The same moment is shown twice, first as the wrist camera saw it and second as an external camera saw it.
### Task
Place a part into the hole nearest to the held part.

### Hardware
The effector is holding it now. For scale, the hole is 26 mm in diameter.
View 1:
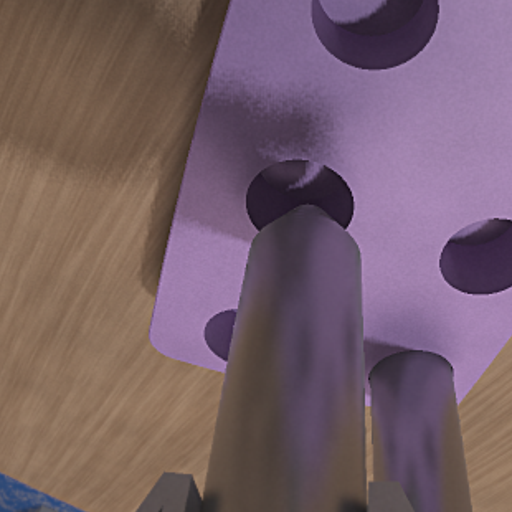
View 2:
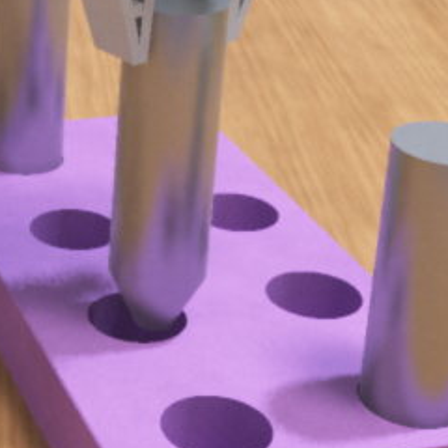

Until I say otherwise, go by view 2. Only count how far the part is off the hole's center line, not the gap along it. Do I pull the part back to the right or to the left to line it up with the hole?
left
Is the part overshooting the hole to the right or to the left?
right
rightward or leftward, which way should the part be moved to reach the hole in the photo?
leftward
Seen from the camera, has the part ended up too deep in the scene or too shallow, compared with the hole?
Too shallow
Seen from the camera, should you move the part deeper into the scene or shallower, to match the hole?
Deeper
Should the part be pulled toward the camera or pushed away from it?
pushed
